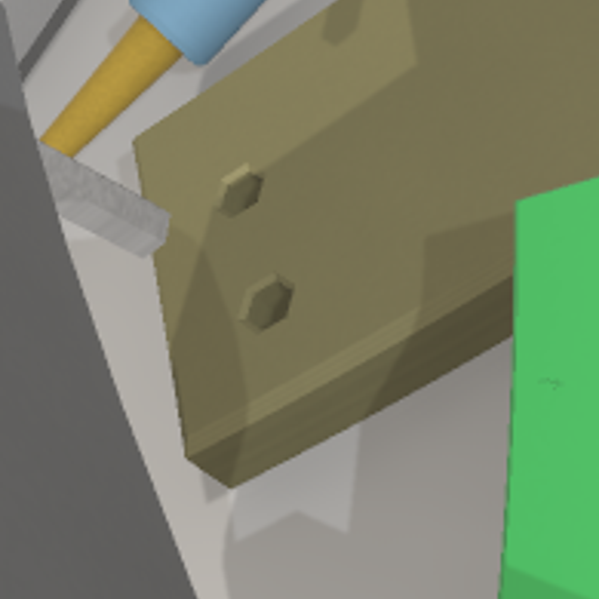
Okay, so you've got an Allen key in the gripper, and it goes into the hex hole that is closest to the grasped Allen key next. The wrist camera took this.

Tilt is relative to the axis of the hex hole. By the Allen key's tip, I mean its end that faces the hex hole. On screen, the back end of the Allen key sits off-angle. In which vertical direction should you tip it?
Up
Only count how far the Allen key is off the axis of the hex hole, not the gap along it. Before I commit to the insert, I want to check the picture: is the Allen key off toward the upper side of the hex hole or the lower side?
It's off toward the lower side in the picture.
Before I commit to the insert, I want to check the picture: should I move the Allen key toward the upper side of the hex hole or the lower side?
Move it toward the upper side in the picture.
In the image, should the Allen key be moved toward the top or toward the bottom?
Top
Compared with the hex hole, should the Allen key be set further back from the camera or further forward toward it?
Further back
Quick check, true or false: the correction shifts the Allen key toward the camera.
False
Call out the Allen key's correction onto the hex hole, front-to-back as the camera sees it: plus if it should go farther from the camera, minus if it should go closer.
+1.6 mm
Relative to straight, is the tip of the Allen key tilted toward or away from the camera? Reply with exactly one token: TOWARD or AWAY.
AWAY
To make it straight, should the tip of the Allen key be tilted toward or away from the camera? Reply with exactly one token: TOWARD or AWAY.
TOWARD
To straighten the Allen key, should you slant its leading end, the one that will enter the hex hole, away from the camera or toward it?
toward
